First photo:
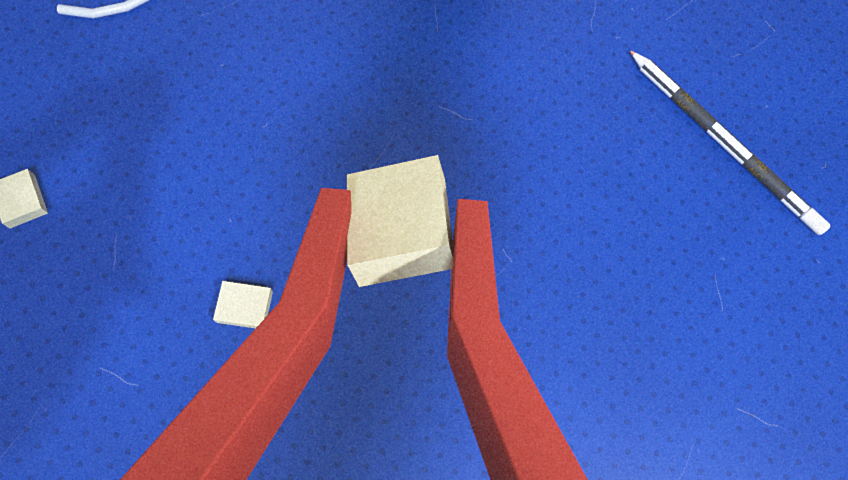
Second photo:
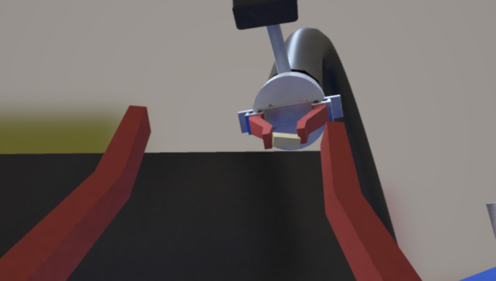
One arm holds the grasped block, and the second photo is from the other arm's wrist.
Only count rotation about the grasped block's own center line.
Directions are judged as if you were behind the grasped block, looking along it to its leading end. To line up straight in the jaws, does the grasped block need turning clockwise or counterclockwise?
Clockwise

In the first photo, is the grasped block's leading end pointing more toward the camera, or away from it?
Away
